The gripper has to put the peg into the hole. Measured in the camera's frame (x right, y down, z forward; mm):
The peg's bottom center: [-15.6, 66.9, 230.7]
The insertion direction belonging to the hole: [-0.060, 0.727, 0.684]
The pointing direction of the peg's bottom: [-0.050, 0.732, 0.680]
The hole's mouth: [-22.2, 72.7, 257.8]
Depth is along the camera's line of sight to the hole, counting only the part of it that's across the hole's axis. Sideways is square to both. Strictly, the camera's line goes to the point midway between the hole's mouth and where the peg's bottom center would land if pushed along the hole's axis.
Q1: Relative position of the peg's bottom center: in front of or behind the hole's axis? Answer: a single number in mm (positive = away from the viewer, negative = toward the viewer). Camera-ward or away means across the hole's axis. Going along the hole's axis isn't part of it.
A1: -16.0
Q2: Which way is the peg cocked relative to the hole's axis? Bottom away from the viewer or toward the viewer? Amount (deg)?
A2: 0 degrees
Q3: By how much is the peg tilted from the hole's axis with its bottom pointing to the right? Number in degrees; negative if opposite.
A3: 1
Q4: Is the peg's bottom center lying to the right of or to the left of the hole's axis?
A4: Right
